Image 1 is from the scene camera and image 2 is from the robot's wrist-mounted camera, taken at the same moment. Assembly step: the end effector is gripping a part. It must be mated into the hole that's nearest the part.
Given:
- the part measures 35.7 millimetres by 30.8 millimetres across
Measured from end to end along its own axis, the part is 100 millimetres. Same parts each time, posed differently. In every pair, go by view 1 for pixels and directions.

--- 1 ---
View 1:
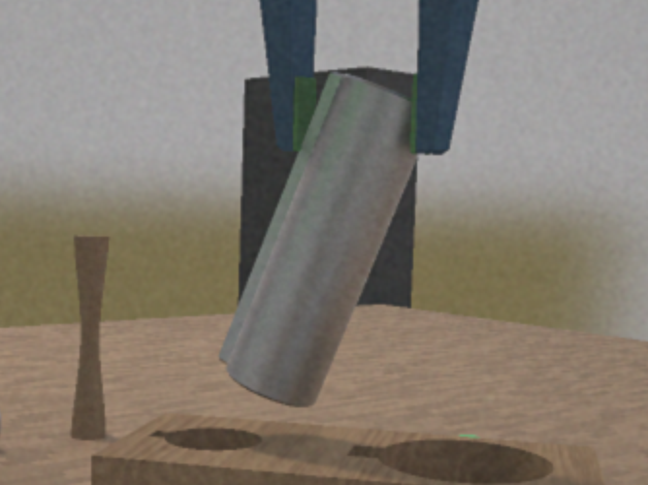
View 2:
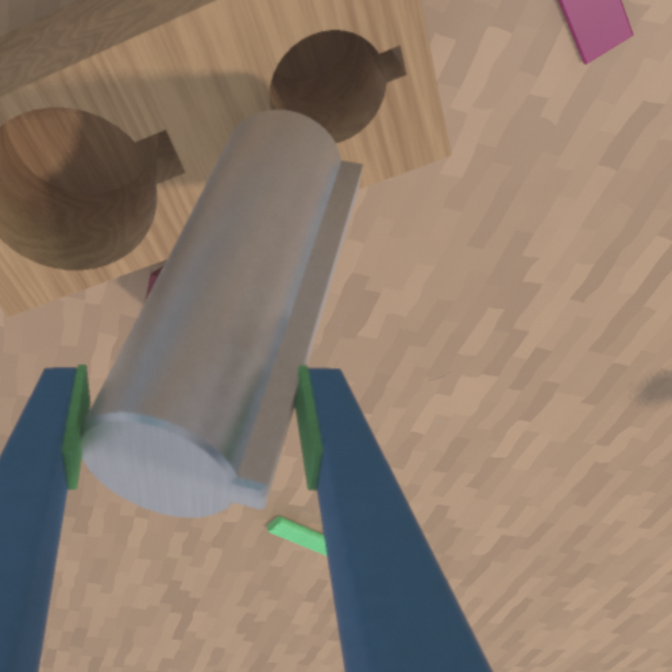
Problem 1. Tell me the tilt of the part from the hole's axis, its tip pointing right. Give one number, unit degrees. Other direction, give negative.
-20

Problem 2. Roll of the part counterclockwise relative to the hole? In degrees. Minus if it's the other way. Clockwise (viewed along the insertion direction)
-23

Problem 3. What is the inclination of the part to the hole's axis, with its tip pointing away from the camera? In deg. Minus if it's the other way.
+5

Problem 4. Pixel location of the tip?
(269, 387)

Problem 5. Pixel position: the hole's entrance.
(213, 438)

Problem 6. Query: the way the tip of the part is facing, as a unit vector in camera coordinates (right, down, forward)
[-0.37, 0.92, 0.16]

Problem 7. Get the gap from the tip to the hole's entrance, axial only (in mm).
16.6

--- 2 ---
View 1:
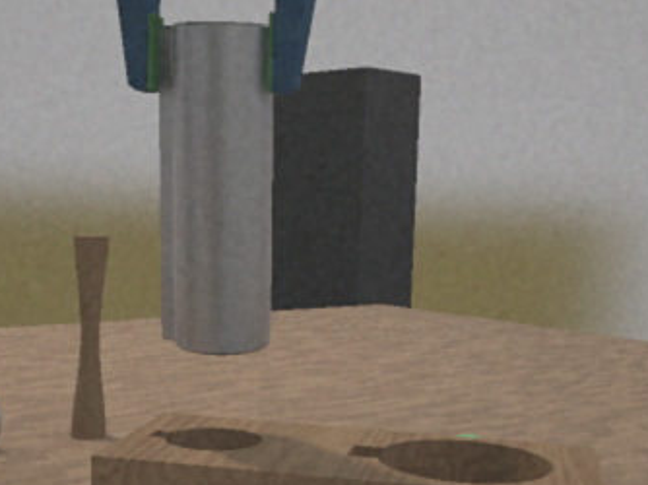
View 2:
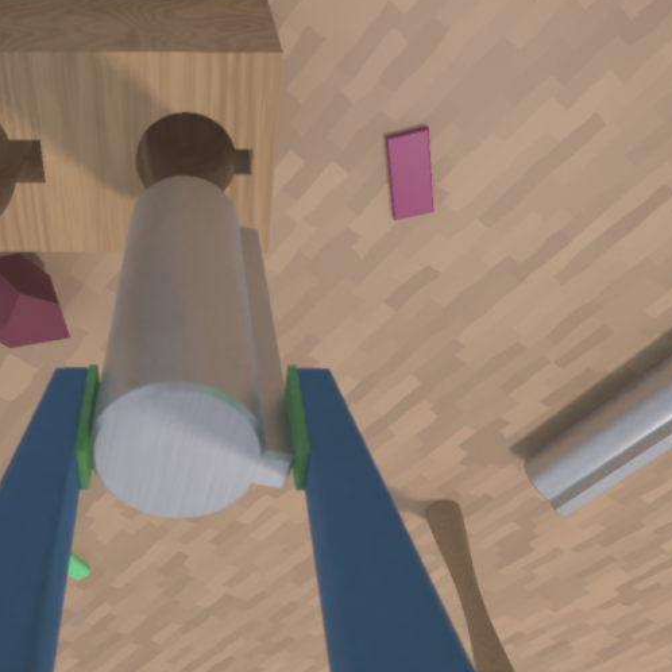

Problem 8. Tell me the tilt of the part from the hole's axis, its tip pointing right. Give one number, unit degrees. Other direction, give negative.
+2

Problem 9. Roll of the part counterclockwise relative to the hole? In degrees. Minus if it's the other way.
-11

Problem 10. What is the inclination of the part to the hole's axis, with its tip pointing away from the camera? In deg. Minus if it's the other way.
+5

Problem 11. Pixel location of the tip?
(222, 344)

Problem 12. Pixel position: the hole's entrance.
(213, 438)

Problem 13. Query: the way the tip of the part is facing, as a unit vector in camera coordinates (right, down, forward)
[-0.01, 0.98, 0.19]

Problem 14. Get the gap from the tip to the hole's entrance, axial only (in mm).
29.4

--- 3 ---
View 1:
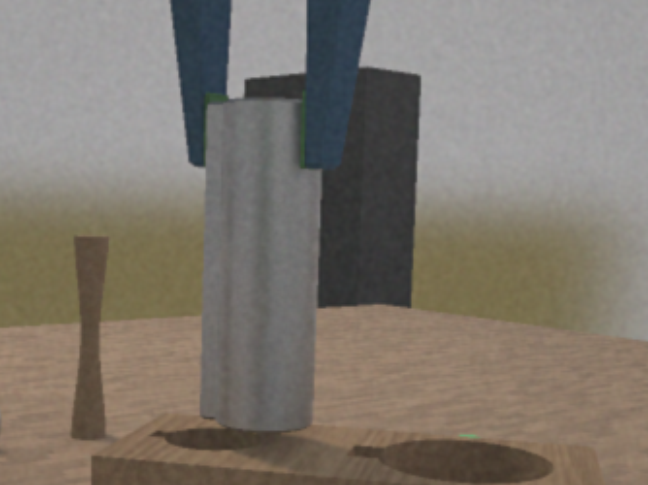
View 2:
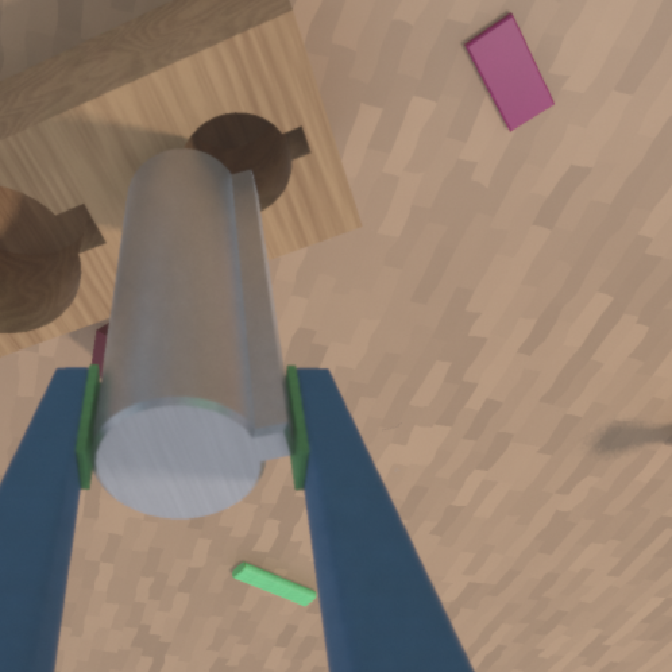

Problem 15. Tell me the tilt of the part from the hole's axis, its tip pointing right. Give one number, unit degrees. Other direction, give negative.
0

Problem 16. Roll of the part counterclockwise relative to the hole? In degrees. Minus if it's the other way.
-7

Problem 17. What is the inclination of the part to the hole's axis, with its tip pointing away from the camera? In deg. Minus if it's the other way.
0

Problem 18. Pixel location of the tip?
(264, 423)

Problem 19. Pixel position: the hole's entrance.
(213, 438)

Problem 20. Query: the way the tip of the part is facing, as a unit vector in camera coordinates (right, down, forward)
[-0.03, 1.00, 0.09]

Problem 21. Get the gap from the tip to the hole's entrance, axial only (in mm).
6.2
